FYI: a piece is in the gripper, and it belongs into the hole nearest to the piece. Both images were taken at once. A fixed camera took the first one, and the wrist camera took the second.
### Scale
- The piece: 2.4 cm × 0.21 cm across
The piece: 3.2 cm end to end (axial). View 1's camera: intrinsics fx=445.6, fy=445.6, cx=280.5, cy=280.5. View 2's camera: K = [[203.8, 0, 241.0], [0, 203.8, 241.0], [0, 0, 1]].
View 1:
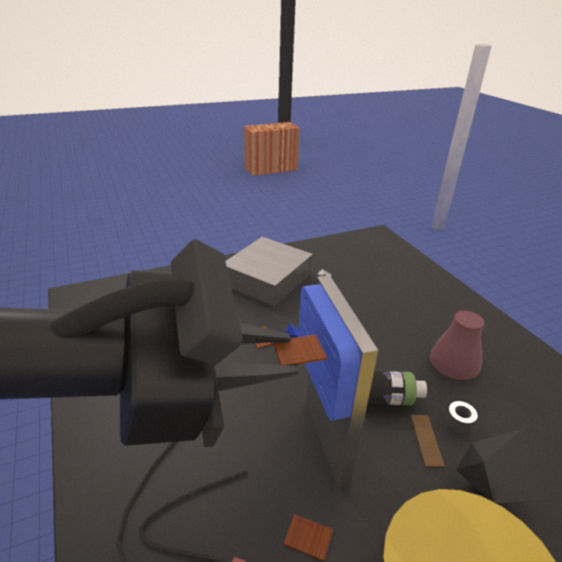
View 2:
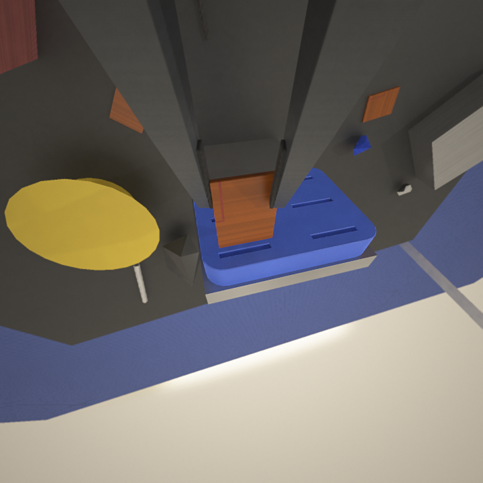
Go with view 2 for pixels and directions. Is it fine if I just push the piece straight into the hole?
Yes. It's lined up and straight, so guide it straight in.
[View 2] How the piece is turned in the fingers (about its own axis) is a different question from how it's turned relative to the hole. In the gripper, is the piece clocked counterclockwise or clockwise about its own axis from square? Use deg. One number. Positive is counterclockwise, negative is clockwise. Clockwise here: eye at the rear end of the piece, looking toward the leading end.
14
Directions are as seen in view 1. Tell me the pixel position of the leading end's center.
[321, 346]
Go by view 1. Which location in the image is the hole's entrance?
[330, 345]
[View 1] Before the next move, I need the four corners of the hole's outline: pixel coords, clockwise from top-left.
[324, 333], [336, 356], [336, 358], [324, 335]
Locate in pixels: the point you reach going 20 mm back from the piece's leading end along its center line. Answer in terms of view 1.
[293, 351]
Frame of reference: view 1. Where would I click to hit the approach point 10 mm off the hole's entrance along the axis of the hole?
[316, 347]
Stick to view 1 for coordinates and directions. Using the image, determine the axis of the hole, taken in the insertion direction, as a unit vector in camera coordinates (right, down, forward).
[0.97, -0.12, 0.23]
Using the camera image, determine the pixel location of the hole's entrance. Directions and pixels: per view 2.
[245, 250]
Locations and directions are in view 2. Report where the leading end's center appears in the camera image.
[245, 241]
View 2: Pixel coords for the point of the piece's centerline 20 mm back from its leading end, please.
[246, 205]
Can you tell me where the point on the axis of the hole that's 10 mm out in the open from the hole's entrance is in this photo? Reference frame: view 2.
[245, 235]
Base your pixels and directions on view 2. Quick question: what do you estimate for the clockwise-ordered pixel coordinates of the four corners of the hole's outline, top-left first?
[218, 253], [269, 243], [271, 247], [219, 257]
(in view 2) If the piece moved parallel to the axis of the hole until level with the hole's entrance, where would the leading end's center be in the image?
[245, 250]
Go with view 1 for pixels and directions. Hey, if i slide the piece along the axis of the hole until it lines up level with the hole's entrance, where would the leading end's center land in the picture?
[330, 345]
